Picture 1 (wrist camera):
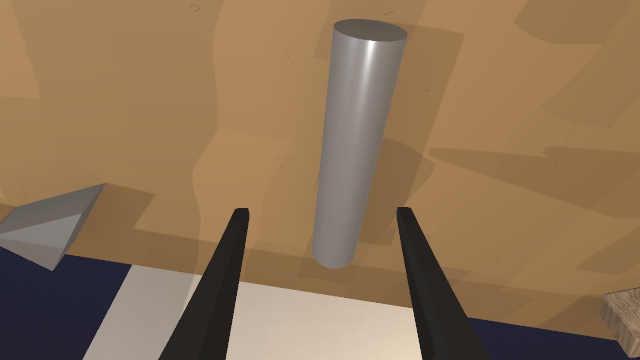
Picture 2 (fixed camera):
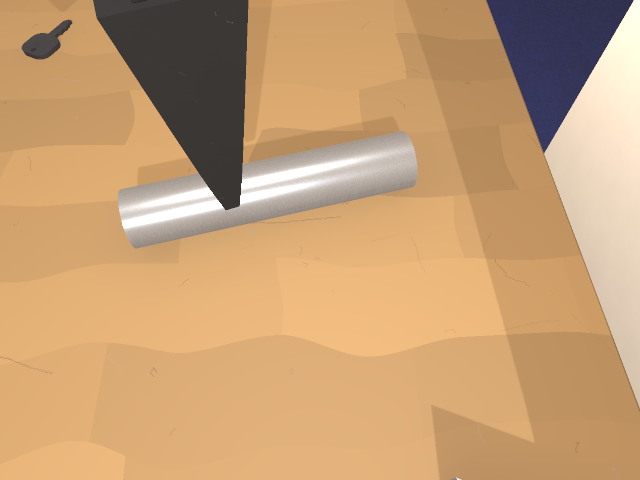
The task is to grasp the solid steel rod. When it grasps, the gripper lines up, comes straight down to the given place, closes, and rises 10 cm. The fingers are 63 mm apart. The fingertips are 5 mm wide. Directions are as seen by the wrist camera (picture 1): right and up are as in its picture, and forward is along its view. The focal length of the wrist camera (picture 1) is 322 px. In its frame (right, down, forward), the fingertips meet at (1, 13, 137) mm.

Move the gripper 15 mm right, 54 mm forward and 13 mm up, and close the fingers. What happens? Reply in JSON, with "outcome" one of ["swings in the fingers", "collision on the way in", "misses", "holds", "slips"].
{"outcome": "slips"}
